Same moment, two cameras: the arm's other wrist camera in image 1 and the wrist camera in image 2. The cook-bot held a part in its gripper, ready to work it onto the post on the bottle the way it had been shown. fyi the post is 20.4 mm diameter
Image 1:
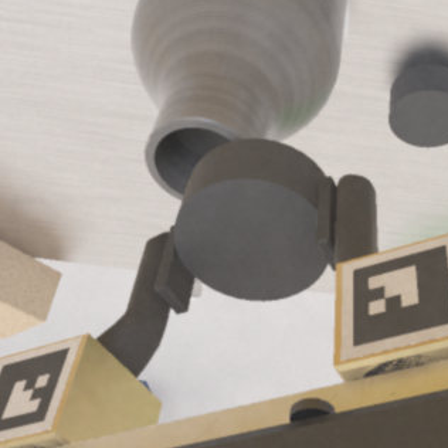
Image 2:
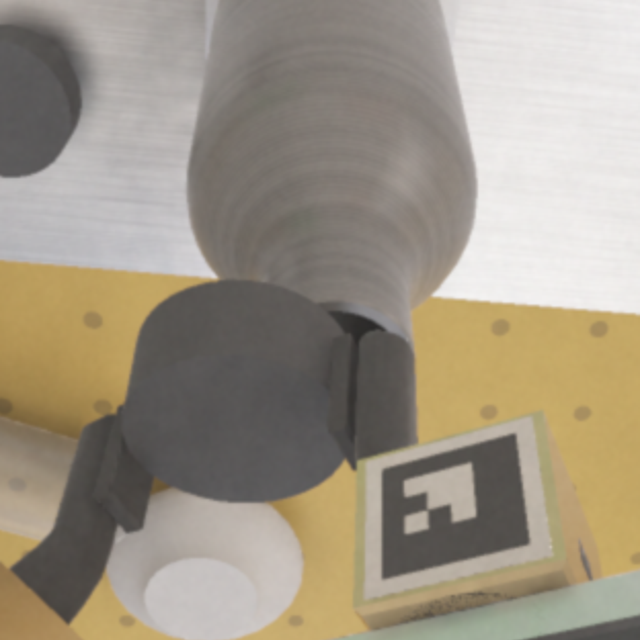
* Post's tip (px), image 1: (201, 166)
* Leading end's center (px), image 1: (261, 201)
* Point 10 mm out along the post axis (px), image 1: (189, 203)
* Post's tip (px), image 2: (335, 363)
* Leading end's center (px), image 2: (244, 359)
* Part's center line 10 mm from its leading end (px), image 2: (238, 421)
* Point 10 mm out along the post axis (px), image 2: (336, 417)
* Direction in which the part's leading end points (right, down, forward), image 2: [-0.01, -0.77, 0.64]
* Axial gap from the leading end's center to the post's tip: 3.9 mm
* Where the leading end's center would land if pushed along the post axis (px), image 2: (246, 339)
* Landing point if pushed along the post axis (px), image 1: (264, 186)
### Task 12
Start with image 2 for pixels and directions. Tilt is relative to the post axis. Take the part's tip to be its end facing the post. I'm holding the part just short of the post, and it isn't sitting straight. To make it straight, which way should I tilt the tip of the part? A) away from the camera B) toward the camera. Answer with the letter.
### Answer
A
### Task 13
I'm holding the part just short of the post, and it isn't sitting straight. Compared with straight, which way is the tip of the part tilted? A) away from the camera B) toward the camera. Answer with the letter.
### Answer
B
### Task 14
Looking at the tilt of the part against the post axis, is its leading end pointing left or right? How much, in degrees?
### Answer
1 degree right
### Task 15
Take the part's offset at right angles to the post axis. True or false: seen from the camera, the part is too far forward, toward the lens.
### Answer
True
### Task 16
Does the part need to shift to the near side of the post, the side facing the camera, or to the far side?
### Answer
far
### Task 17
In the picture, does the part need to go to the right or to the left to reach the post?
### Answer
It needs to go to the right.
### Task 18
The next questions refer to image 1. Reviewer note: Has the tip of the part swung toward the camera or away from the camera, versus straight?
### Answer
The tip has swung 5° away from the camera.
